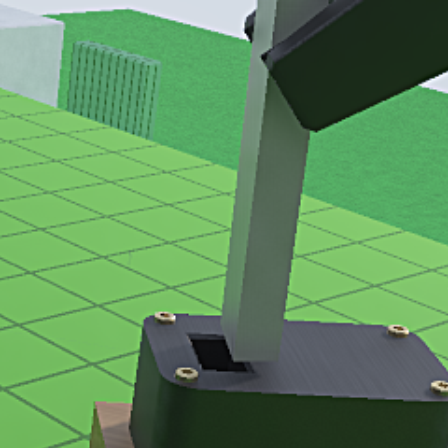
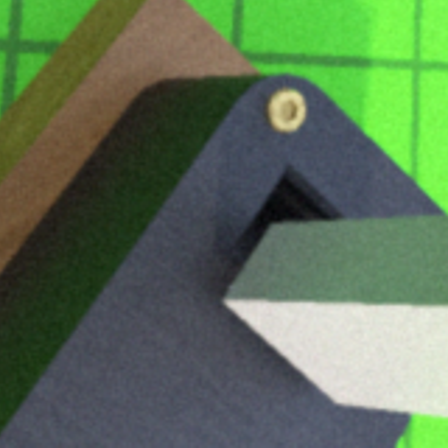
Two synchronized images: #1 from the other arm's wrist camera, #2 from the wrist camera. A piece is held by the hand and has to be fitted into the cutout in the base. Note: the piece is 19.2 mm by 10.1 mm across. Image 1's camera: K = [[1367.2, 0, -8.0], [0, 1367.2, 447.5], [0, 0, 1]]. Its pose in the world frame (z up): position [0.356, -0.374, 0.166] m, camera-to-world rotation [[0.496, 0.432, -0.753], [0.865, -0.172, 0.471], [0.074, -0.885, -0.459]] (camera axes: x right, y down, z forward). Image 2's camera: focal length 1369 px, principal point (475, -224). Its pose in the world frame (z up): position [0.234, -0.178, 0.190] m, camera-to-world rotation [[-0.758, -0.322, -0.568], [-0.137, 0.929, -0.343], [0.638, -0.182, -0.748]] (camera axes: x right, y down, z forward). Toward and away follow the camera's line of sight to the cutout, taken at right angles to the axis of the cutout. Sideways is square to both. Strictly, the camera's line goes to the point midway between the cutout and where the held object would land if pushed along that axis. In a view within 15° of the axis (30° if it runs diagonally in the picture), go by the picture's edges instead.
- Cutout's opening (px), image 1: (219, 352)
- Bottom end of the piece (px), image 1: (248, 341)
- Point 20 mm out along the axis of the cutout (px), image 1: (232, 269)
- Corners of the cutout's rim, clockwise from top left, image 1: (190, 334), (233, 336), (250, 371), (204, 368)
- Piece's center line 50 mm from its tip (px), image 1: (275, 128)
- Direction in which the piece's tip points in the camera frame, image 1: [-0.02, 0.86, 0.52]
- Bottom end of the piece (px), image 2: (304, 313)
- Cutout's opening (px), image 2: (319, 261)
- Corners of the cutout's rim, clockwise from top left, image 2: (290, 174), (392, 272), (348, 348), (240, 250)
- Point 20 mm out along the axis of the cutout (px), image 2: (421, 277)
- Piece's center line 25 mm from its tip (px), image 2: (435, 318)
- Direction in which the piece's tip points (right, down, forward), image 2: [-0.63, 0.27, 0.73]
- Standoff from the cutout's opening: 3 mm
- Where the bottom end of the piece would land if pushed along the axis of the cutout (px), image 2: (291, 310)
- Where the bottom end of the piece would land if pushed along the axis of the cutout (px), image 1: (246, 353)
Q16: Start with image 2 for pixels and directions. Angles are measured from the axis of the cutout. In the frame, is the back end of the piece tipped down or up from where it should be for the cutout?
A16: up
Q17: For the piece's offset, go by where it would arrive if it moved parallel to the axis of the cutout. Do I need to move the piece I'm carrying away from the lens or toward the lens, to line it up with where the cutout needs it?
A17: I need to move it away from the lens.
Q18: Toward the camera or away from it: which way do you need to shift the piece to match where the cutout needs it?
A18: Away
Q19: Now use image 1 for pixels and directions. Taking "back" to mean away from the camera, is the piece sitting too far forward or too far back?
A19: too far back
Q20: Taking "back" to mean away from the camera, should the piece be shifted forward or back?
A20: forward
